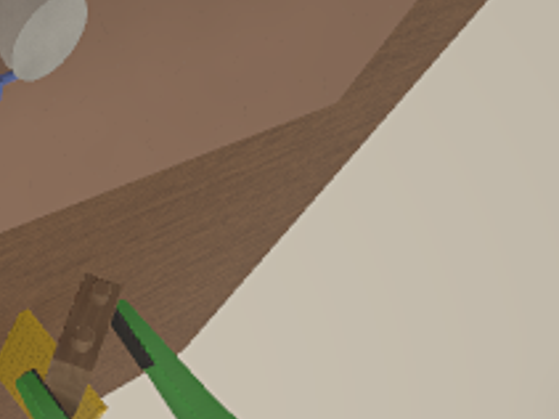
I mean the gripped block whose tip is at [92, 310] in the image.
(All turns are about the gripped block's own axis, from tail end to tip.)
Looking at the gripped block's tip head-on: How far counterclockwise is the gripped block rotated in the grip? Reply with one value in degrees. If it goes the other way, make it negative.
28

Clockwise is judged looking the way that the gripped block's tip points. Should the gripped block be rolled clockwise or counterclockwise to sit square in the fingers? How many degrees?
counterclockwise, 28 degrees

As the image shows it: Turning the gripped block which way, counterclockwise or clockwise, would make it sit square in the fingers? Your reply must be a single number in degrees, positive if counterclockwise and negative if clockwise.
-28

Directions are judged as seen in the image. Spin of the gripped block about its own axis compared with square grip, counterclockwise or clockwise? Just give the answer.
counterclockwise
